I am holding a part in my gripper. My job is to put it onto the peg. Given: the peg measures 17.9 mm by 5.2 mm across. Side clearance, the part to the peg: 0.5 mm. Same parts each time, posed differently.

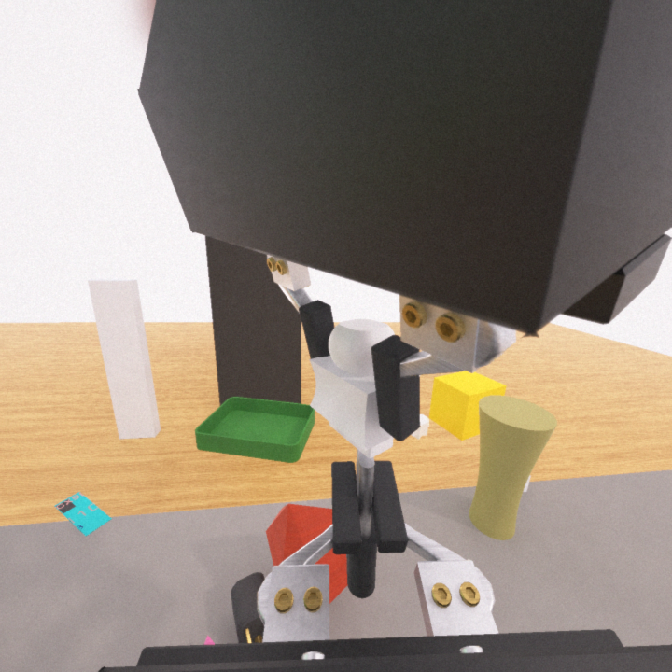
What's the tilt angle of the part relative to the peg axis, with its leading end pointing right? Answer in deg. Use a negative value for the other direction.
-0.1
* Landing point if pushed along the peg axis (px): (358, 448)
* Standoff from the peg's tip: 6 mm

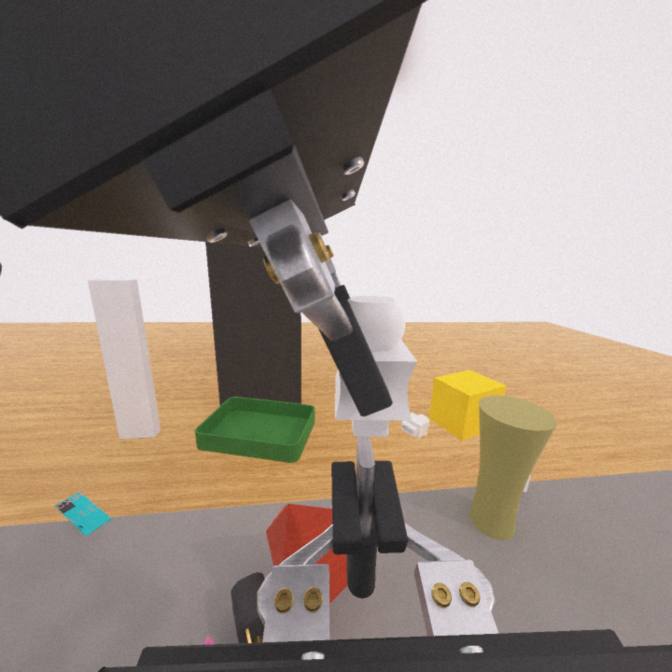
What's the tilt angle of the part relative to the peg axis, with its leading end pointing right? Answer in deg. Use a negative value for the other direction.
0.0
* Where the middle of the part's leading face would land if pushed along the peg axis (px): (365, 450)
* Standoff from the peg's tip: 14 mm

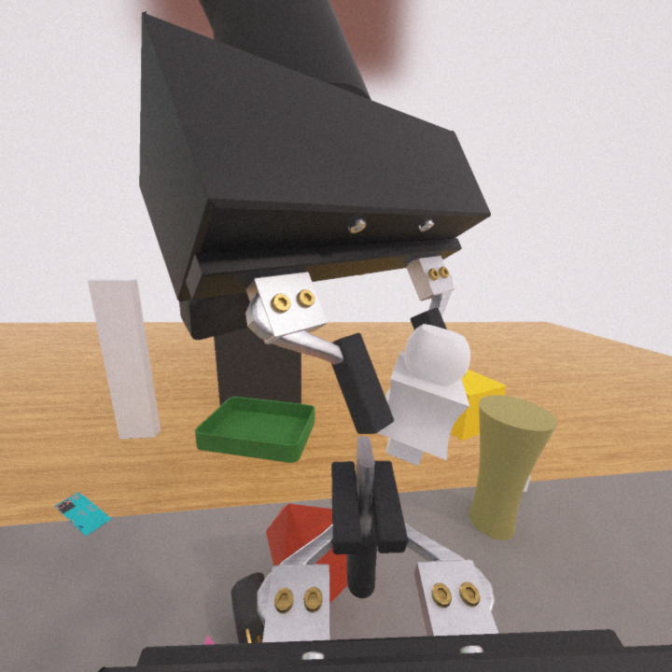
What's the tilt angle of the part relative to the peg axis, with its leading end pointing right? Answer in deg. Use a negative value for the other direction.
-12.8
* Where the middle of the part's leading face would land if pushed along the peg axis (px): (403, 451)
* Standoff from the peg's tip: 5 mm

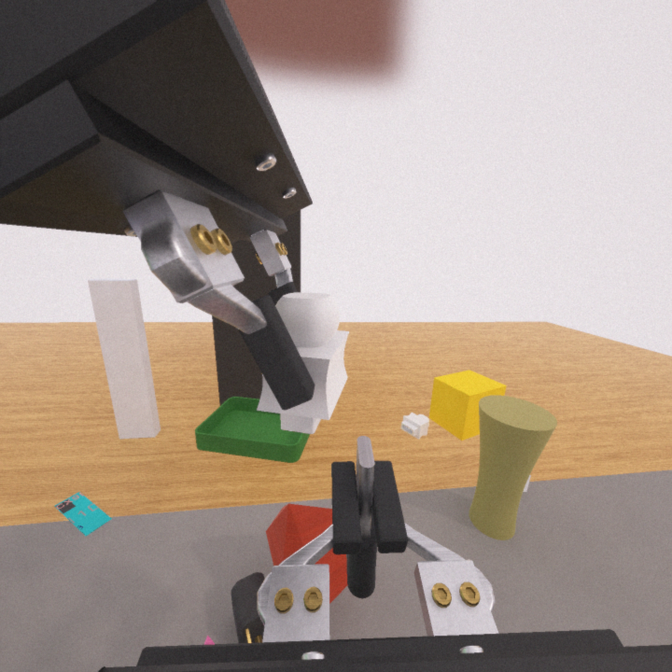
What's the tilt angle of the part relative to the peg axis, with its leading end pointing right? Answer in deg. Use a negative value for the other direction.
-0.5
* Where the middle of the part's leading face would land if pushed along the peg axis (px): (308, 449)
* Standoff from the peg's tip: 15 mm

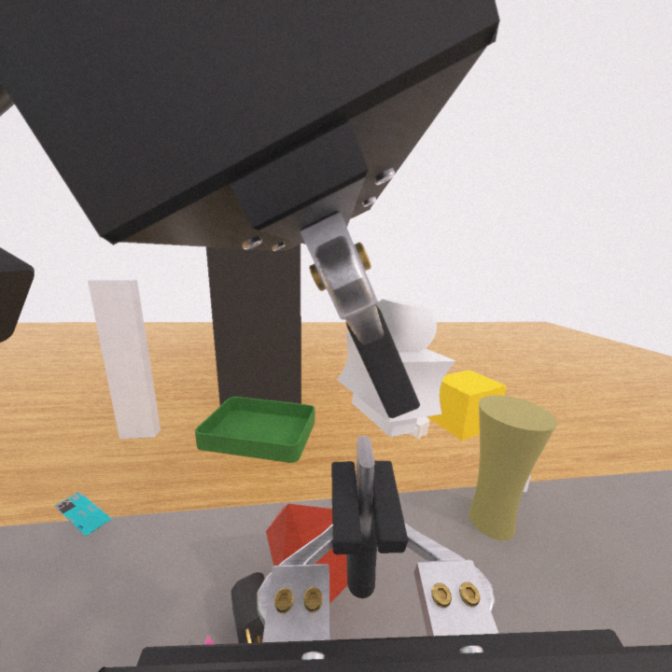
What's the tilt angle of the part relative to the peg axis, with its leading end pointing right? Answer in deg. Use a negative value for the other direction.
-8.1
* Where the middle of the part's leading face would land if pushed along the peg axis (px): (379, 447)
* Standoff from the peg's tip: 13 mm
